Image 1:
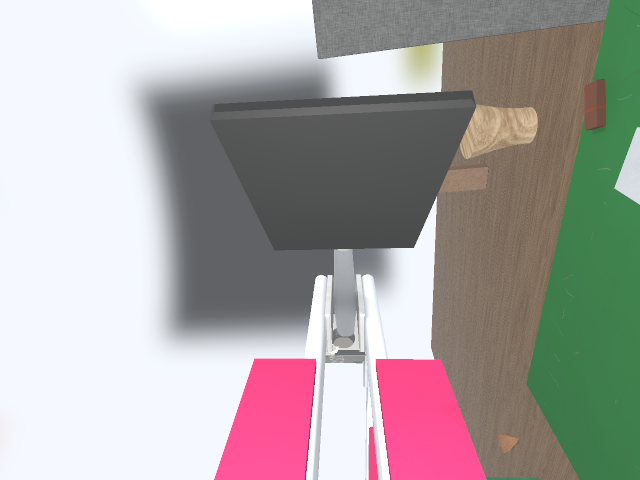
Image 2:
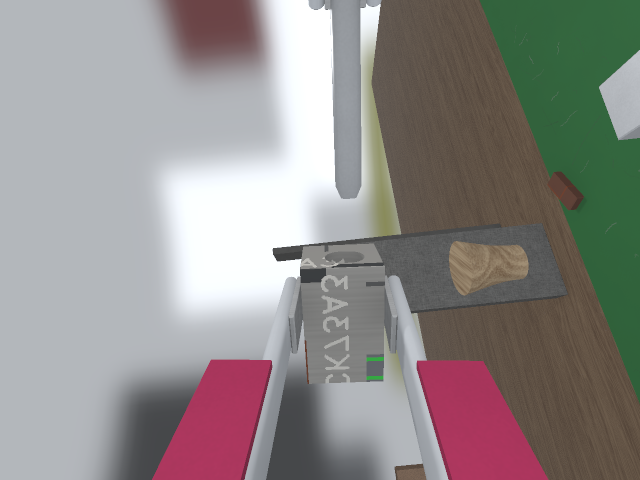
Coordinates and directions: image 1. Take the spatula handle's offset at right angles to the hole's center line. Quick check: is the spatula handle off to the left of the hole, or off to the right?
It's off to the right.

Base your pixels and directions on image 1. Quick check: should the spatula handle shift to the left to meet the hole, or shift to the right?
It should shift to the left.
